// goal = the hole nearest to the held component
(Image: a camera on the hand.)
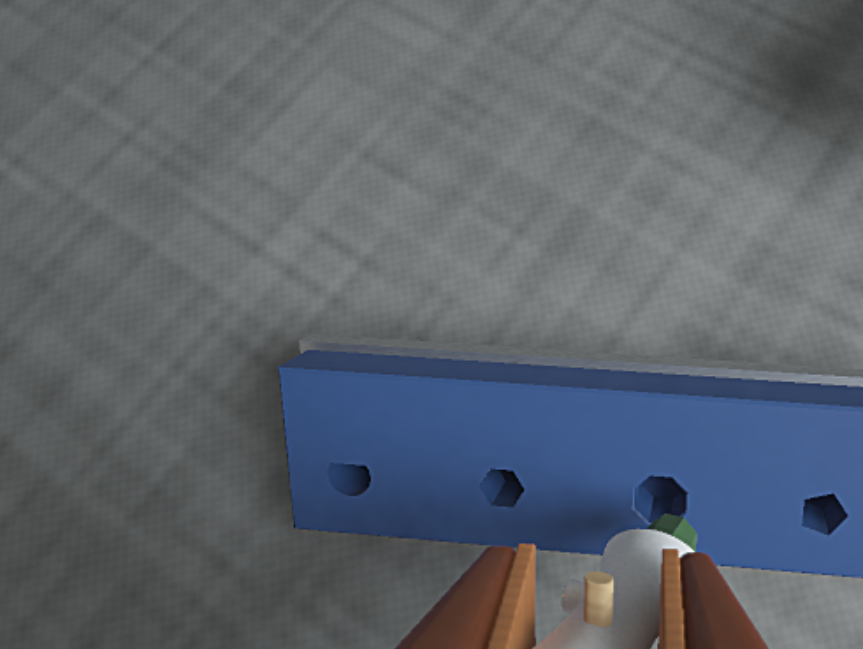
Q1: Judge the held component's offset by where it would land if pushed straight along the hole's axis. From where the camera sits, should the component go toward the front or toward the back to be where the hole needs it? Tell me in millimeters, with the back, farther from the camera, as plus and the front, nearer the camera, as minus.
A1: -0.9 mm

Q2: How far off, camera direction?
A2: 0.9 mm too far from the camera.

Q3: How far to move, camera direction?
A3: 0.9 mm toward the camera.

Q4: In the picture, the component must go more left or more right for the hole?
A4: More left

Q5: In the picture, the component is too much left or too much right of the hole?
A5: Too much right

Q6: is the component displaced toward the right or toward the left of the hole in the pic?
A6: toward the right

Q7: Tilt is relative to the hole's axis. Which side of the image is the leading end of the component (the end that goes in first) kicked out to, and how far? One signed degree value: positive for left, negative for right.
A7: -14°

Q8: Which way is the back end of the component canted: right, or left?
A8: It's canted left.
